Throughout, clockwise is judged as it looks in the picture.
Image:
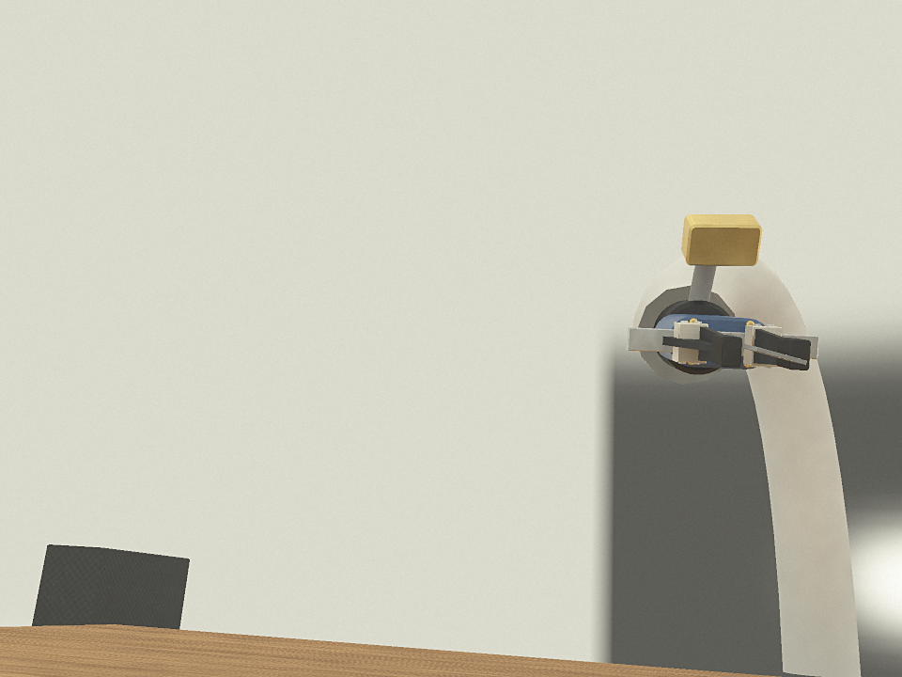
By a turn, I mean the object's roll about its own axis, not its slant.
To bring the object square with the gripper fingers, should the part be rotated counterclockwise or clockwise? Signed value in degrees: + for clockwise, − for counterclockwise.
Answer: -13
